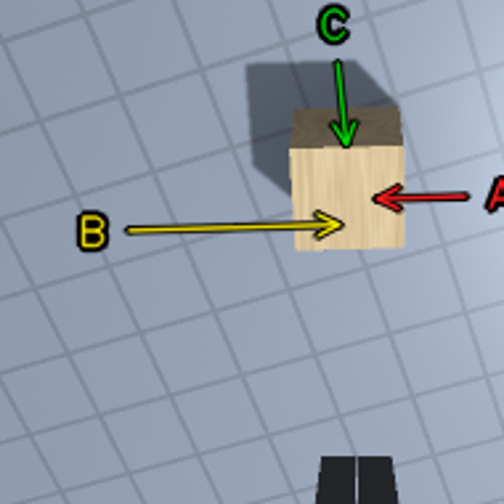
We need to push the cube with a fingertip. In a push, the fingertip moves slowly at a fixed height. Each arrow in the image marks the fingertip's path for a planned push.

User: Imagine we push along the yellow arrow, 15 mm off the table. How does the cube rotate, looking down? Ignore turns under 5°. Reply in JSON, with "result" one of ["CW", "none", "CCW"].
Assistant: {"result": "CCW"}

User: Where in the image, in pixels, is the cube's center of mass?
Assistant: (348, 177)

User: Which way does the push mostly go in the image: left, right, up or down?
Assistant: right

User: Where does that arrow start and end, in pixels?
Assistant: From (128, 230) to (338, 224)
